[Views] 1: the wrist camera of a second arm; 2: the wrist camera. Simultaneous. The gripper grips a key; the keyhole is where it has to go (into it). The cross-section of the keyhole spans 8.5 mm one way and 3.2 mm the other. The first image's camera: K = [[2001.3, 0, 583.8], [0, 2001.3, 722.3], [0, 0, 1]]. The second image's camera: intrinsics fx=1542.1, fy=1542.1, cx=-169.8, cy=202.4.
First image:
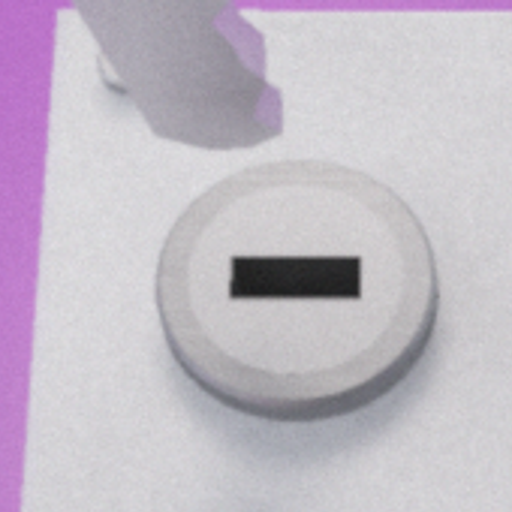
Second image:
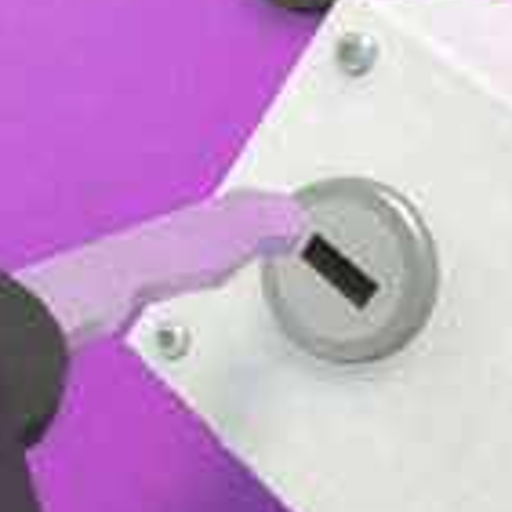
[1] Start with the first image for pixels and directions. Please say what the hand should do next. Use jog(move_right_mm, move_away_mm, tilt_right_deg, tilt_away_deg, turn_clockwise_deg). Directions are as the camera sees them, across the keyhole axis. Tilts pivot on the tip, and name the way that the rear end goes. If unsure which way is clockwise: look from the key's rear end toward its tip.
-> jog(2.2, -5.8, 4, 17, 1)
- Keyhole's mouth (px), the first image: (295, 278)
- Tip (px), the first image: (228, 128)
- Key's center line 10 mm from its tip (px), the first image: (201, 75)
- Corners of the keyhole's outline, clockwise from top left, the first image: (230, 256), (362, 256), (361, 300), (228, 299)
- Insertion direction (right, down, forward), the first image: [-0.03, 0.30, 0.95]
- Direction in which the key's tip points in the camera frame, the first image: [-0.03, 0.01, 1.00]
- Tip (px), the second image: (290, 212)
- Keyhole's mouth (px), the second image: (338, 270)
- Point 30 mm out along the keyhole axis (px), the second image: (150, 295)
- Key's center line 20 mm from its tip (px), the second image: (133, 275)
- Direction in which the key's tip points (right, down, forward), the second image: [0.84, -0.27, 0.48]
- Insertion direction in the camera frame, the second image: [0.75, -0.04, 0.66]
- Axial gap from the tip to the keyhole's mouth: 9.0 mm
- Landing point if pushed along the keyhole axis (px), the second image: (341, 208)
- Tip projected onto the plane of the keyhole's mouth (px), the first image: (246, 208)
